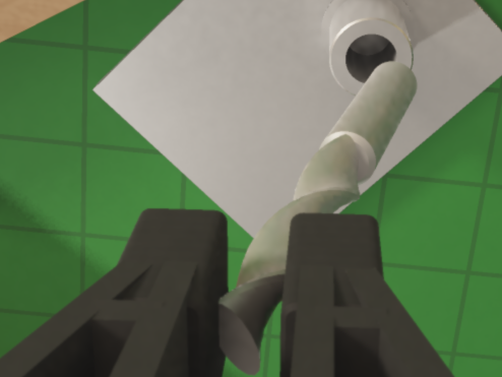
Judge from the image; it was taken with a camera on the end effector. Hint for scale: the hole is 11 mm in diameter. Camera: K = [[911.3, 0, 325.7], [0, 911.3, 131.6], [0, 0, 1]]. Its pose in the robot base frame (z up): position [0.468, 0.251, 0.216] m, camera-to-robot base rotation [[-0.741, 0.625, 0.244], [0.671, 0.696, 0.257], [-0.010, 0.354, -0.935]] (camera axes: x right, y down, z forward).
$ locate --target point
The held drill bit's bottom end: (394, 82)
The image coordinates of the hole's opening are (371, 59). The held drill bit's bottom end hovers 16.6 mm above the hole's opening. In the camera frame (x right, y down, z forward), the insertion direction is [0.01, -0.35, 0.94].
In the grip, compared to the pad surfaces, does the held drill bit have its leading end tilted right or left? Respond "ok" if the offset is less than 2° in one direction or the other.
right
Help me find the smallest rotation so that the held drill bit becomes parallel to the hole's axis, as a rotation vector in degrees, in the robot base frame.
[-9, -11, 0]
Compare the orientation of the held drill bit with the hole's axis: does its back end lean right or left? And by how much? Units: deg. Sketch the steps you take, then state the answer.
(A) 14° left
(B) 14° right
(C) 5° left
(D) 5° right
Leading end at (394, 82)
50 mm back along its center line: (329, 186)
If it were straight, that would be at (415, 189)
The difference has a component of 84.3 px left
At about 6.98 px/mm, that's 84.3 / 6.98 = 12.1 mm
Its back end leans asin(12.1 / 50) = 14° that way, so its leading end points right
=> A
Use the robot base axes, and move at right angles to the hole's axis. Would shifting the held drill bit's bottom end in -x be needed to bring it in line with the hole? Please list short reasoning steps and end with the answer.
Move right ≈ -3.8 mm, along [-0.85, 0.53, 0.00]
Move away from the camera ≈ -0.6 mm, along [0.53, 0.85, 0.00]
x: -3.8 × -0.85 + -0.6 × 0.53 = 2.9 mm
=> no
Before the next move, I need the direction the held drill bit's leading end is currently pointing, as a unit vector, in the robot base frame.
[-0.18, 0.16, -0.97]
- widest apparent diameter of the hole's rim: 52 px
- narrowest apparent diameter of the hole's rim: 50 px
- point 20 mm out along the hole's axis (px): (375, 88)
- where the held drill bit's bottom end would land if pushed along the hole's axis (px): (389, 59)
